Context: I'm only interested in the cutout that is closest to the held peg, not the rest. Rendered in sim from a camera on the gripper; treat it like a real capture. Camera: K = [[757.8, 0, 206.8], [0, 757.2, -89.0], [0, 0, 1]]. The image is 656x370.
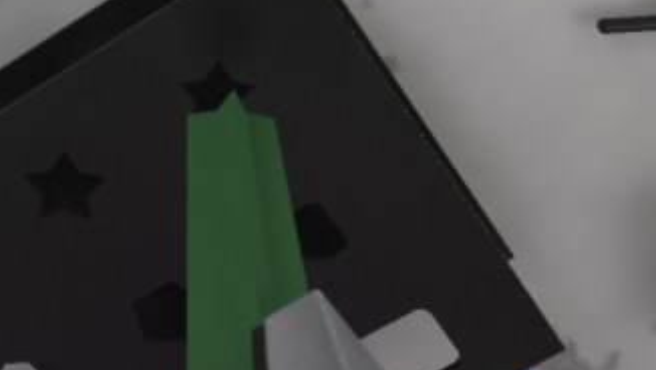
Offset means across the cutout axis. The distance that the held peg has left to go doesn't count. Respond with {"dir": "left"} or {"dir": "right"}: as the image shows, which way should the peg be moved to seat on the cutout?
{"dir": "left"}

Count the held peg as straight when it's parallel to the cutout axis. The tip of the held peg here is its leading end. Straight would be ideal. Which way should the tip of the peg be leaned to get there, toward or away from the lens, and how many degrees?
Away from the lens, 2°

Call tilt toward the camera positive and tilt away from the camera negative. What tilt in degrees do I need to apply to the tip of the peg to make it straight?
-2°

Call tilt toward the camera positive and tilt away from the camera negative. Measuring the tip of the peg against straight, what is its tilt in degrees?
+2°

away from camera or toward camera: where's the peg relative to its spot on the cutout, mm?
toward camera, 4 mm

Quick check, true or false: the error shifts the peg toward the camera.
True

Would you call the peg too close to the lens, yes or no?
Yes
